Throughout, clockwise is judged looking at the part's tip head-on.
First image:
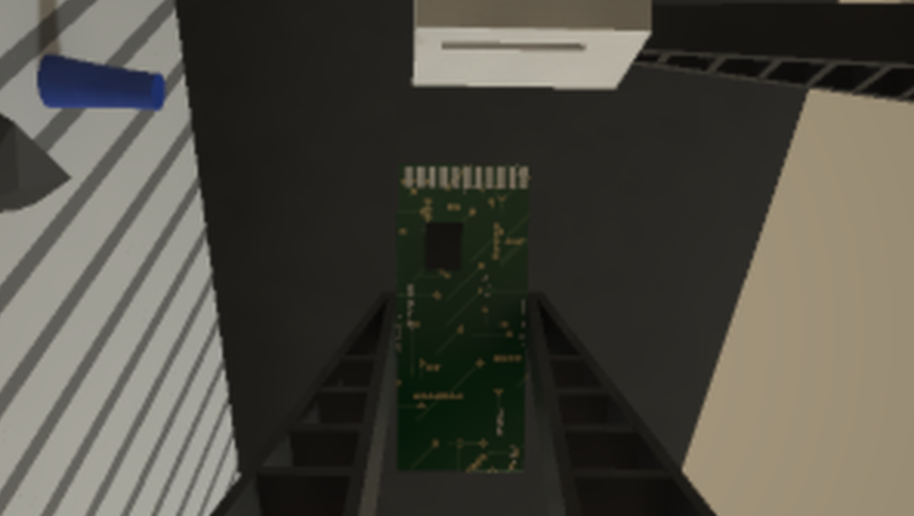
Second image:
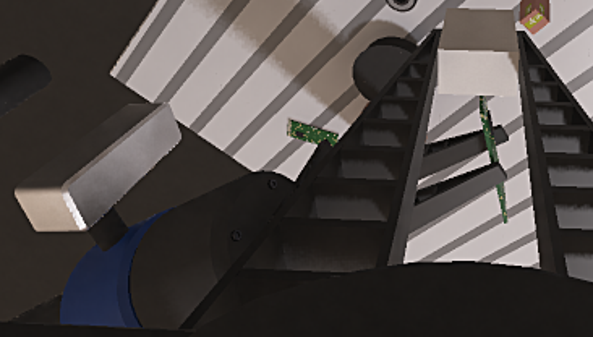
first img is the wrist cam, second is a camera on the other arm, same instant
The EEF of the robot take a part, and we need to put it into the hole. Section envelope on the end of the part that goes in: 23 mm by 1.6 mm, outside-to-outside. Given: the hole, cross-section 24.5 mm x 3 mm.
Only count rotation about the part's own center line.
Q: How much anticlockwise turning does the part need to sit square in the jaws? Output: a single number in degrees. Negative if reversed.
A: -6
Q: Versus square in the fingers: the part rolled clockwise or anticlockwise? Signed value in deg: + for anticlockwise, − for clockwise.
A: 6
